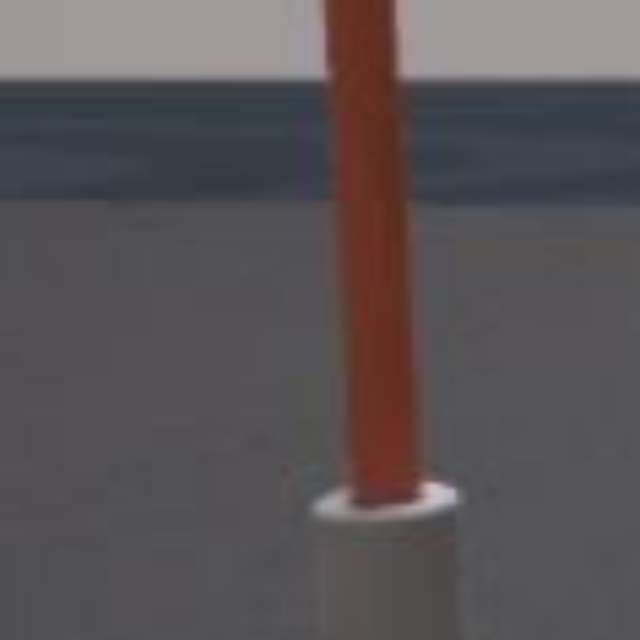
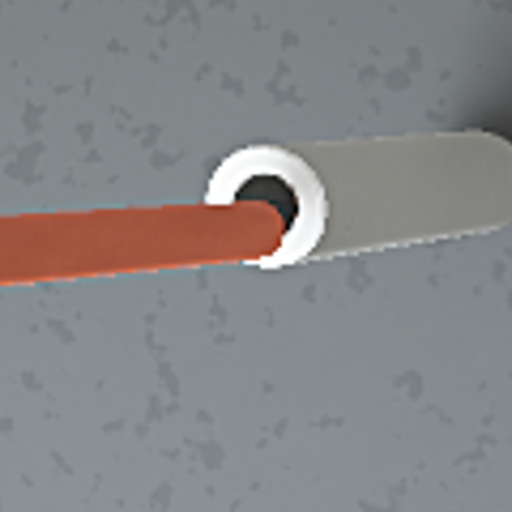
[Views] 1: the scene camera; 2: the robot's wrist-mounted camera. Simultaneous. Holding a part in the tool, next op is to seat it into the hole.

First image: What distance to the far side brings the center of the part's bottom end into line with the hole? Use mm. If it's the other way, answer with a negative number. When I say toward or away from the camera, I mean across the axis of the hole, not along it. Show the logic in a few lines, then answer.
The first image: tip at (386, 489), hole at (385, 498)
The second image: tip at (255, 229), hole at (263, 206)
Let g be the gap along the axis, d the offset away from the first image's camera, and s the offset to the right in the first image
s ≈ 0.1 mm
In the first image it looks 0.8 mm out along the axis: 0.97 g + 0.22 d = 0.8
In the second image it looks 2.3 mm across the axis (down is positive): 0.91 d - 0.41 s = 2.3
Solving: g = 0.2 mm, d = 2.6 mm
So: -2.6
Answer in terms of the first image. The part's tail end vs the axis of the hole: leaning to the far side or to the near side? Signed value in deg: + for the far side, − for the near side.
-1
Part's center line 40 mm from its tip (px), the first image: (361, 44)
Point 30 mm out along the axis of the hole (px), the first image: (361, 163)
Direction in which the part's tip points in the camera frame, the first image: [0.03, 0.99, 0.13]
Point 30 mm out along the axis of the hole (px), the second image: (125, 222)
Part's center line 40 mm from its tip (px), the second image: (59, 245)
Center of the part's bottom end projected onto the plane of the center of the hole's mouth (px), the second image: (256, 229)
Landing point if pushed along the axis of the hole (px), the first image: (386, 491)
